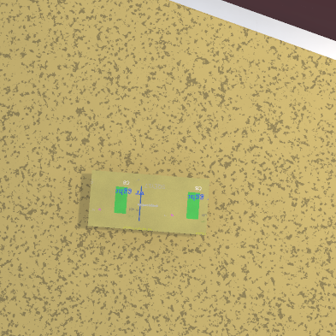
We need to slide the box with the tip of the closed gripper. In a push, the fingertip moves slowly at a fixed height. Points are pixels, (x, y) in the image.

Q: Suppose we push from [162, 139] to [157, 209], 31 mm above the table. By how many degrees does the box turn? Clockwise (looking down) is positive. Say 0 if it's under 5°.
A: 27
